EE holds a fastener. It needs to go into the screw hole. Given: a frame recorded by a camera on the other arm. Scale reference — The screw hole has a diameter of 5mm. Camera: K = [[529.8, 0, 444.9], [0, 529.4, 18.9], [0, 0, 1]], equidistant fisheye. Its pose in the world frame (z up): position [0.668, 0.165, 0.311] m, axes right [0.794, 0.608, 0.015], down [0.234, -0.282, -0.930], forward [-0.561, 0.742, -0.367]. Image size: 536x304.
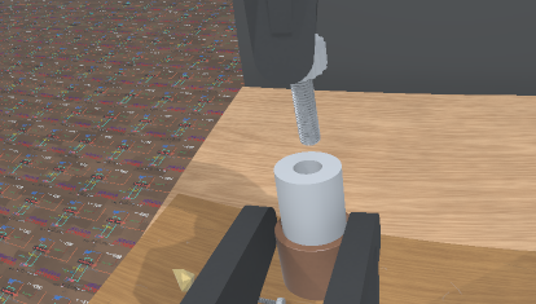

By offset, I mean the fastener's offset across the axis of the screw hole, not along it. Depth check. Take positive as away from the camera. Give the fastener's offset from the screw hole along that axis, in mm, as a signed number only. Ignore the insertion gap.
+9.5

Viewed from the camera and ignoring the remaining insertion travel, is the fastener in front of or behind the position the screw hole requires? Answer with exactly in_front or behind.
behind

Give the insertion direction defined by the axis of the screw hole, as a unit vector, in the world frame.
[0.09, -0.11, -0.99]

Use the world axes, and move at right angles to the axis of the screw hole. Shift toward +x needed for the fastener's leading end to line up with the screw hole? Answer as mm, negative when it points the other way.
7.0

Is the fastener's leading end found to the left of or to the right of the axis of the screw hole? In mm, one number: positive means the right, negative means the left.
1.0

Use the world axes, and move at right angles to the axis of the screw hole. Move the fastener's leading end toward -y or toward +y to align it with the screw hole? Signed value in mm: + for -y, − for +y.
6.4

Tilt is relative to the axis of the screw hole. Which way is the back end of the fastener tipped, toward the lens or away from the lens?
Toward the lens

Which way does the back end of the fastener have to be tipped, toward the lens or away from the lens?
Away from the lens

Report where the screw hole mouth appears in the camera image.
(307, 167)

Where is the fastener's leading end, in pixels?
(310, 139)

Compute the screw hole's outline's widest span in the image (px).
29

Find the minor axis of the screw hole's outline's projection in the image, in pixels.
14

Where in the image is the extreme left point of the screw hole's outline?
(293, 168)

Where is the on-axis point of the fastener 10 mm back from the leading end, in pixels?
(303, 95)

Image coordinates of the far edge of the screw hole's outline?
(307, 160)

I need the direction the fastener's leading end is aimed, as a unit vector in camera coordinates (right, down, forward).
[-0.03, 0.88, 0.47]

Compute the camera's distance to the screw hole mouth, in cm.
9.1 cm

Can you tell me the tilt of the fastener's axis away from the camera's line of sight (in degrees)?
49.5

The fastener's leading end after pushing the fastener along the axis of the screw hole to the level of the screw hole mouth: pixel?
(310, 142)
